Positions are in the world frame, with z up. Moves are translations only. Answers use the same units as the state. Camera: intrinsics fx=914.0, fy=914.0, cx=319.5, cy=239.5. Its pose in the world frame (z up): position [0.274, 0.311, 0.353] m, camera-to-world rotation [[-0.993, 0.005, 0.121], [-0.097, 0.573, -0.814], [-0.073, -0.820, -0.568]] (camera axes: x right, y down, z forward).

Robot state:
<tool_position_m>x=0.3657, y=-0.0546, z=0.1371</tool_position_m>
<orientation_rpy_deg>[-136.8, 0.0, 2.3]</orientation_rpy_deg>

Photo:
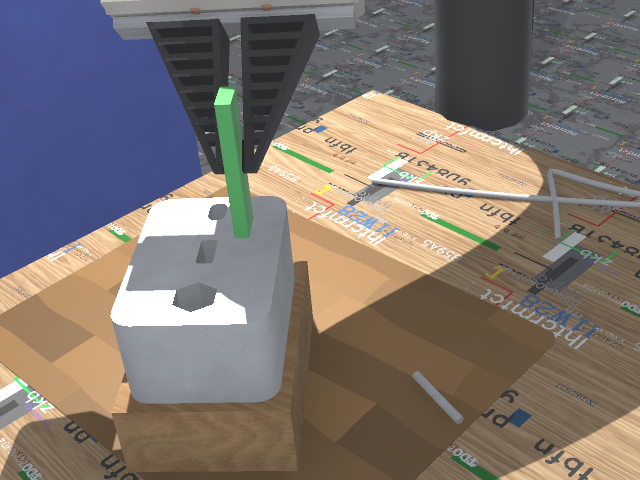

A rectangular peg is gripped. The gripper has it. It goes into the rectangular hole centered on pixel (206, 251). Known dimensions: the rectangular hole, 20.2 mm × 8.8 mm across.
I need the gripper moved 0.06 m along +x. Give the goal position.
x=0.4257, y=-0.0546, z=0.1371
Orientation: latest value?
[-136.8, 0.0, 2.3]
